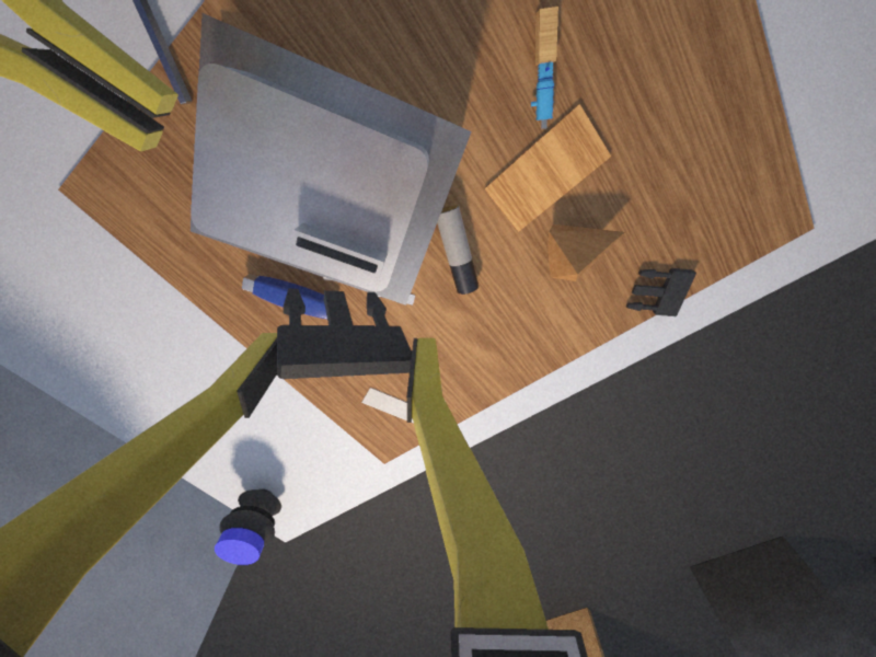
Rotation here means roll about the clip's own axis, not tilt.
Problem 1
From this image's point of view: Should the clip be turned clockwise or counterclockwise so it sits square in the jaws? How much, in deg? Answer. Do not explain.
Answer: 13° counterclockwise
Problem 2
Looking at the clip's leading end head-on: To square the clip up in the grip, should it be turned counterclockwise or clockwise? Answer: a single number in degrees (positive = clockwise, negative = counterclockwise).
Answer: 13
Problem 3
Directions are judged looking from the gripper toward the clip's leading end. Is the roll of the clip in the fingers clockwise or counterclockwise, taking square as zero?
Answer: clockwise
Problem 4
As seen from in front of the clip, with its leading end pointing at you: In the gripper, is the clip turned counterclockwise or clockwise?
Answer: counterclockwise
